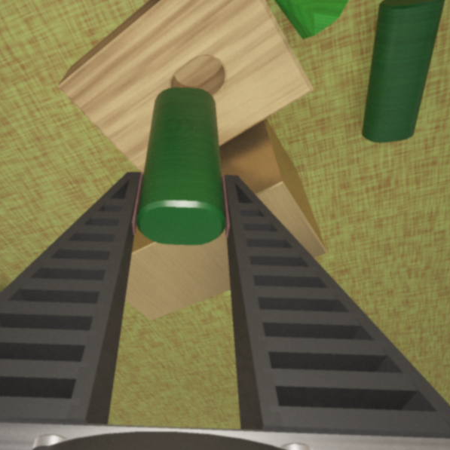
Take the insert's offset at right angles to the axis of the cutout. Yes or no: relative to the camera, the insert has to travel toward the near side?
Yes
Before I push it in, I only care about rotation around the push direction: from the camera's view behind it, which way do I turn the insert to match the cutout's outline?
Counterclockwise
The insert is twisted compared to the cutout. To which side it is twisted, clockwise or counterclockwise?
Clockwise
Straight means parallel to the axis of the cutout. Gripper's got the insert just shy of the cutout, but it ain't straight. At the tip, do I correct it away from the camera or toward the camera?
Away
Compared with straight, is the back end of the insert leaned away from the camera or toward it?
Away from the camera
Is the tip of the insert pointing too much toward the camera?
Yes
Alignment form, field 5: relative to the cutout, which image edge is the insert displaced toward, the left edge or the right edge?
Left edge
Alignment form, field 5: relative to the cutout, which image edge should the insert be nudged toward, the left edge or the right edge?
Right edge
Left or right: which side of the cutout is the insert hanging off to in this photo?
left
